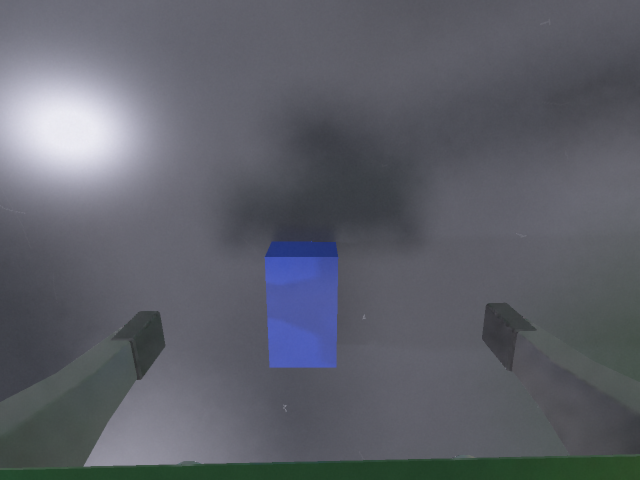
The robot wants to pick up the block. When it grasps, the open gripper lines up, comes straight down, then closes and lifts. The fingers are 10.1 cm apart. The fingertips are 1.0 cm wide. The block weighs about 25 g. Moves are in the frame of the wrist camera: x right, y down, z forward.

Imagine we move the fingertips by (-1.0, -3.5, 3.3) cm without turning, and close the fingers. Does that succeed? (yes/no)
no
